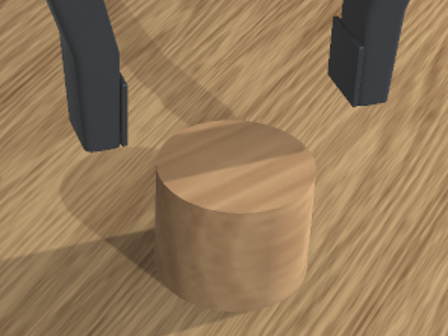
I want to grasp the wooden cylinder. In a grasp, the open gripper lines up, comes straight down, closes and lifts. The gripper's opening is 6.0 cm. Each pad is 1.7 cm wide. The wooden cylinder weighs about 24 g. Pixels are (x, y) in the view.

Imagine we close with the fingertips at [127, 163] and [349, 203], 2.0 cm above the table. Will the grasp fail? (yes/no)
no
